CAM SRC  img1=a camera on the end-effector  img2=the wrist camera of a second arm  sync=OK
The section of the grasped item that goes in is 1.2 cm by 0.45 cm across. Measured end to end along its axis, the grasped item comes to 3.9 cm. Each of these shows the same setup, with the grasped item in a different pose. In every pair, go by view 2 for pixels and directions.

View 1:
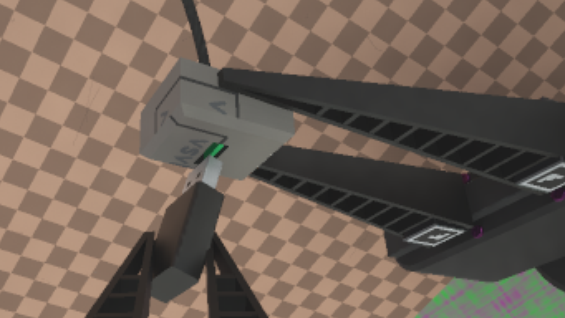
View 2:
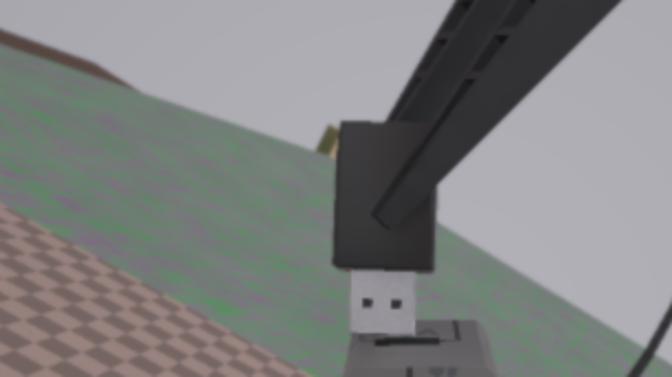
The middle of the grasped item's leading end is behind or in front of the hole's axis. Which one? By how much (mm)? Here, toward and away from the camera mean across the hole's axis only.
1 mm in front
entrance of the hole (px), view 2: (407, 341)
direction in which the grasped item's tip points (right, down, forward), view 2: [-0.04, 1.00, 0.00]

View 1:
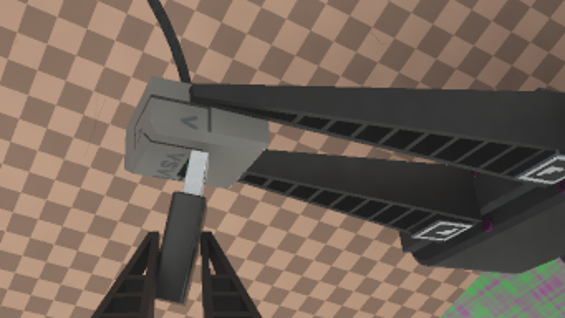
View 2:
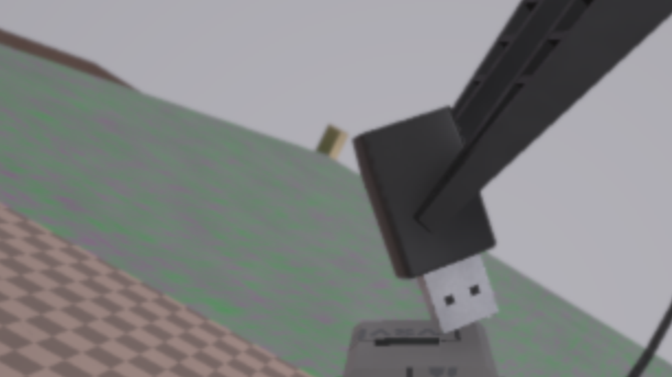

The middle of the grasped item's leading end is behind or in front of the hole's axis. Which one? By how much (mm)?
2 mm behind
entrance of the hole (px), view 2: (407, 341)
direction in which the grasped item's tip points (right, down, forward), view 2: [0.32, 0.93, 0.19]

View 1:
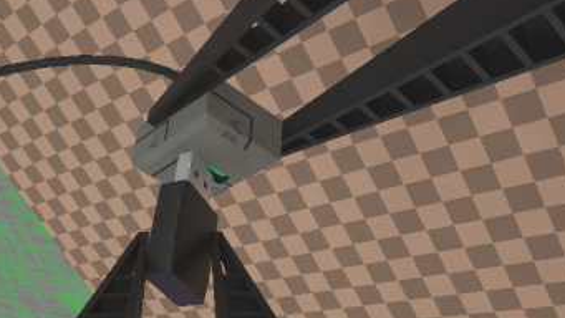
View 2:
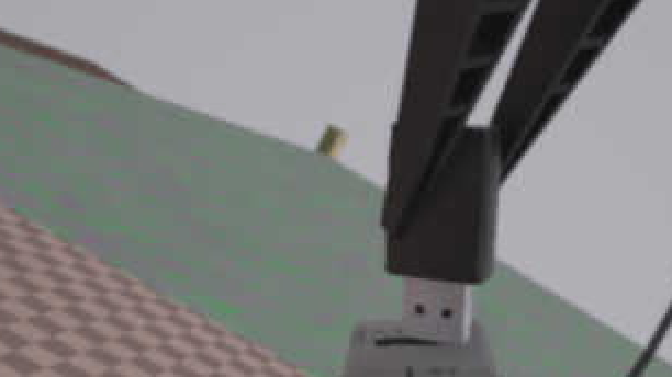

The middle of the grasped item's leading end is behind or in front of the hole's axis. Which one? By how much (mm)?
1 mm in front
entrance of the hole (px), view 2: (407, 341)
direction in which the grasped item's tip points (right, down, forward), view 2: [-0.05, 0.95, 0.31]

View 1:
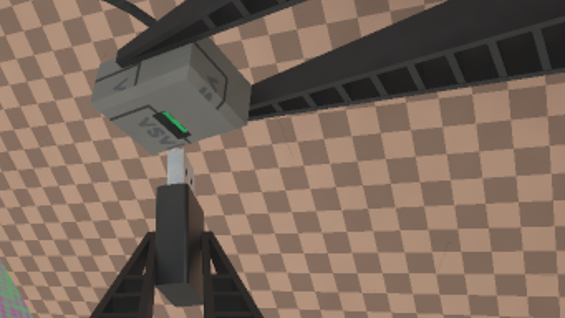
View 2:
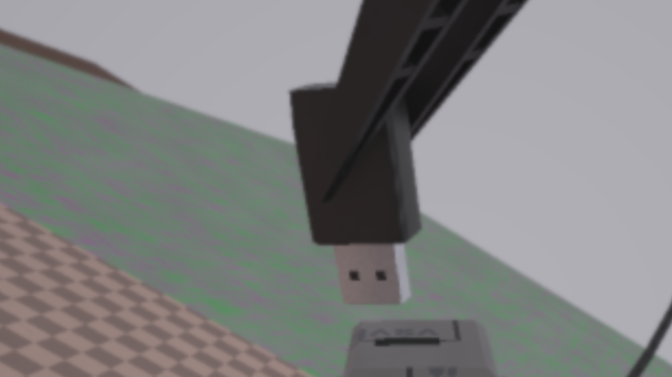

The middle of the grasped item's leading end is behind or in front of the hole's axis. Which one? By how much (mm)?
0 mm
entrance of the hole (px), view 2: (407, 341)
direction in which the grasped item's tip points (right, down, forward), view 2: [0.11, 0.92, 0.39]
